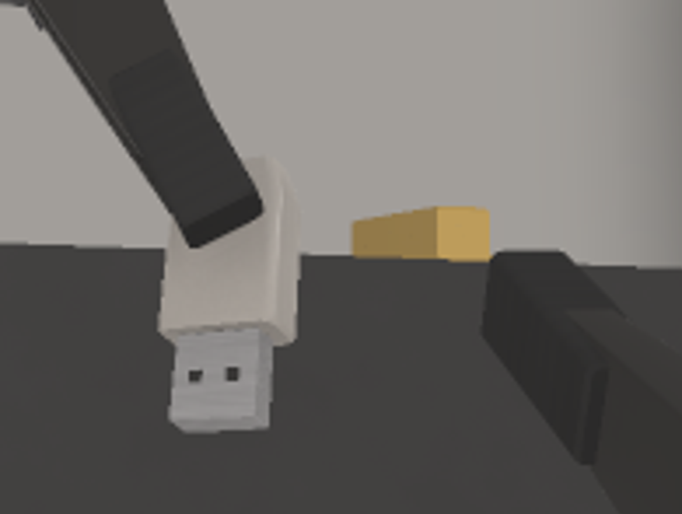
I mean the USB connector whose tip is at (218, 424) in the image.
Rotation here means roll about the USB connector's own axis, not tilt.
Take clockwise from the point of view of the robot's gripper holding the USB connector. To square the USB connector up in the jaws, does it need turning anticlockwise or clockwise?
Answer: anticlockwise
